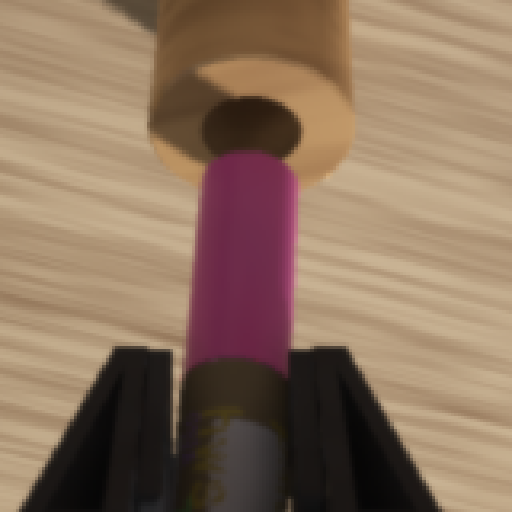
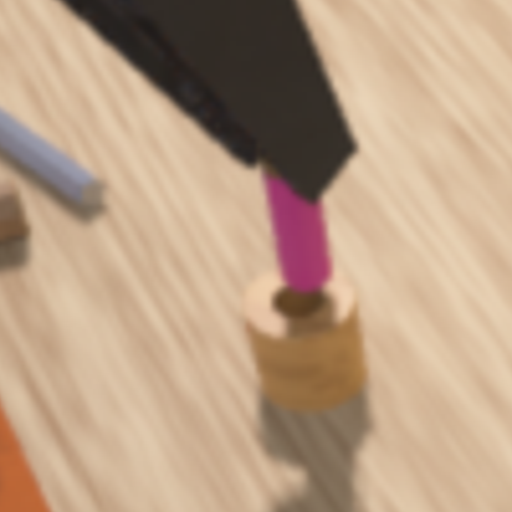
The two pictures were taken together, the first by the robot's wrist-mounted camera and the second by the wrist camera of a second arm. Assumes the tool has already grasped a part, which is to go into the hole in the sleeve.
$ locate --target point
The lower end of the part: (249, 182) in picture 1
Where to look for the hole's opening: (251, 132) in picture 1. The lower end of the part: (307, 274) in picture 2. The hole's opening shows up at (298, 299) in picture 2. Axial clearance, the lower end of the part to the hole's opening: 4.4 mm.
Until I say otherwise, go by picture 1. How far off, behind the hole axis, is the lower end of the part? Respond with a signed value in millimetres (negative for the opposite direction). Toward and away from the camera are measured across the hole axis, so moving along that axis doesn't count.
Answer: 3
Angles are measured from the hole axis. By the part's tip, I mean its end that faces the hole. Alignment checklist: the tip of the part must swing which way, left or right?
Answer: left
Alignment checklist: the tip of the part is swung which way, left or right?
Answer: right
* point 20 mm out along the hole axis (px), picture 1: (248, 280)
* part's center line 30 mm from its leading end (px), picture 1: (233, 427)
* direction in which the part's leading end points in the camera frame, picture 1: [0.06, -0.61, 0.79]
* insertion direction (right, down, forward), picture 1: [0.03, -0.61, 0.79]
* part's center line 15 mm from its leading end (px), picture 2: (296, 212)
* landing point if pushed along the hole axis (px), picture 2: (310, 291)
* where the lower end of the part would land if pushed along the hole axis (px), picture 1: (250, 151)
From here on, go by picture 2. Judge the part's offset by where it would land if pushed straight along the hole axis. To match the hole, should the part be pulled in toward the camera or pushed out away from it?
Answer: Pulled in
